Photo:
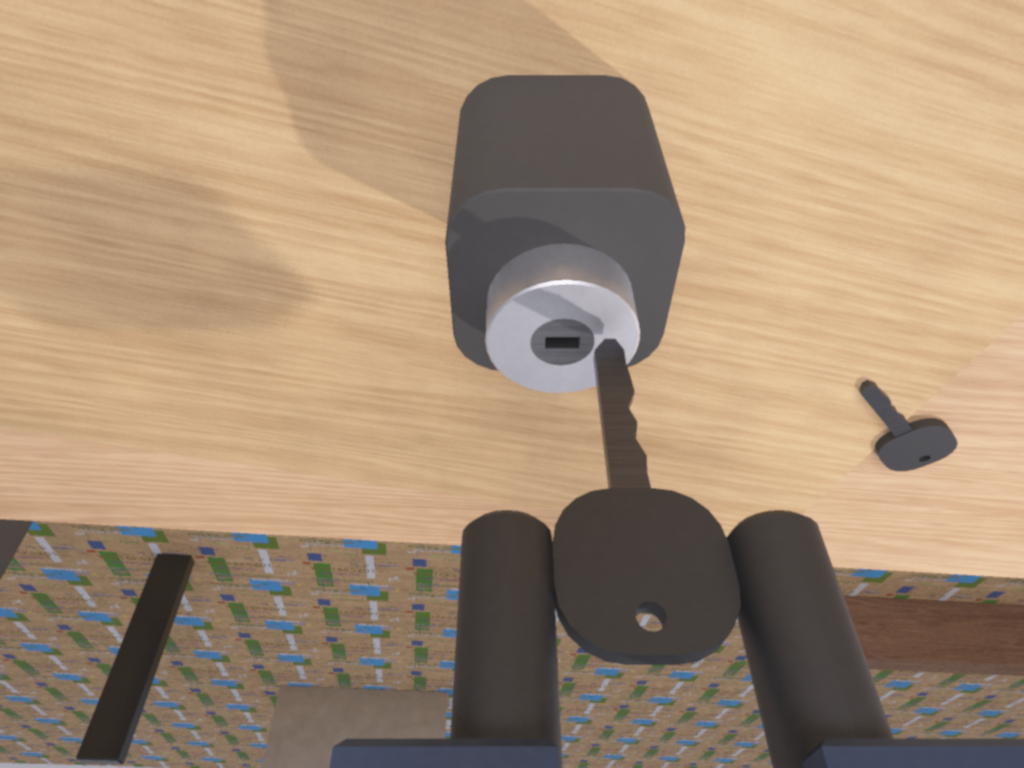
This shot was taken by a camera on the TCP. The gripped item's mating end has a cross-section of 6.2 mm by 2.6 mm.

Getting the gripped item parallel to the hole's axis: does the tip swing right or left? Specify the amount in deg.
0 degrees

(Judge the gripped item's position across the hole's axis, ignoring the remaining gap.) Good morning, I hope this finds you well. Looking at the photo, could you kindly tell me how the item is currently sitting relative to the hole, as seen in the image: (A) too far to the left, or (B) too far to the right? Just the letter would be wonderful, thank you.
B

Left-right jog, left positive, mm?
9 mm

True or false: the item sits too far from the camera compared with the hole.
False

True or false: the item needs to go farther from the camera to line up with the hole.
True

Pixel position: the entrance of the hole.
[562, 342]

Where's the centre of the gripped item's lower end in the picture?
[609, 343]

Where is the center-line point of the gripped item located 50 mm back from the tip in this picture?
[646, 601]

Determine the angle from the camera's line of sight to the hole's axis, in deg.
44 degrees

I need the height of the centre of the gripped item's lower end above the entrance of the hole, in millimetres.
2 mm

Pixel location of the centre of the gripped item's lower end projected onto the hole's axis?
[563, 351]

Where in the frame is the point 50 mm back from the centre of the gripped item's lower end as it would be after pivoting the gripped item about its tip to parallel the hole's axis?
[646, 601]

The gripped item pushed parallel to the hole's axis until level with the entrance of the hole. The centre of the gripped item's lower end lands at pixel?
[608, 334]

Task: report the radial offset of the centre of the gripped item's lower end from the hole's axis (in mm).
9 mm
